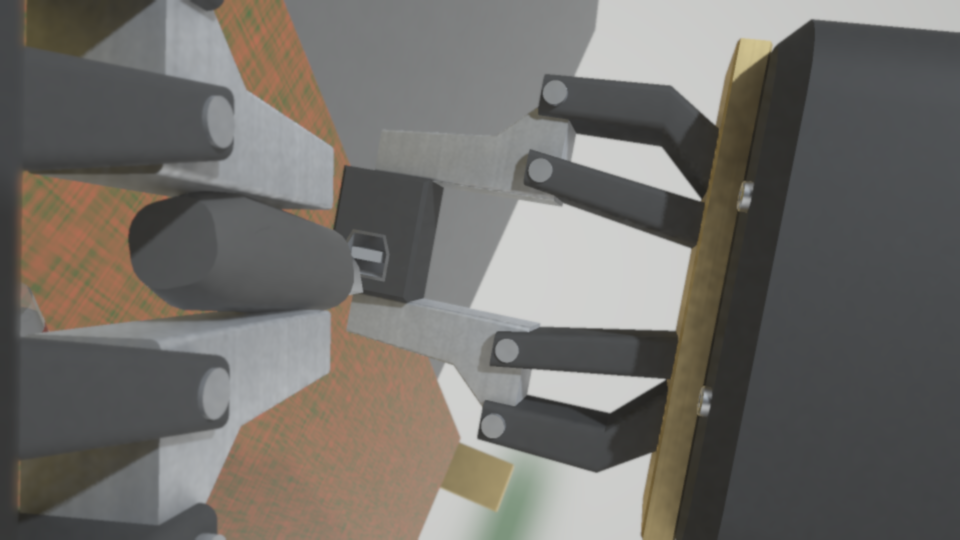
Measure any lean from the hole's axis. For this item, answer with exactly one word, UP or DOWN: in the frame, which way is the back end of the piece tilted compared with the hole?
UP
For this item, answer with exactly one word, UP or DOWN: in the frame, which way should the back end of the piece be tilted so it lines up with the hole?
DOWN
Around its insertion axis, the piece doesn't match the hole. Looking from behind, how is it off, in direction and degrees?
Counter-clockwise by 21°
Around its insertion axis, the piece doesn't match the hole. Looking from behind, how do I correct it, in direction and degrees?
Clockwise by 21°
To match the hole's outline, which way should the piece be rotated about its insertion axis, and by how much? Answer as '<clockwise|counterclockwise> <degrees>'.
clockwise 21
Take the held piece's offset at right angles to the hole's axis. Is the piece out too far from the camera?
No
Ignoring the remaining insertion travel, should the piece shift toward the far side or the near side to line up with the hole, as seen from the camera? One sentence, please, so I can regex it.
It should shift toward the far side.
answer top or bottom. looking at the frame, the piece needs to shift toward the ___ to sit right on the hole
top
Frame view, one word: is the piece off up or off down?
down
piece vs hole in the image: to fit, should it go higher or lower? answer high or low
high
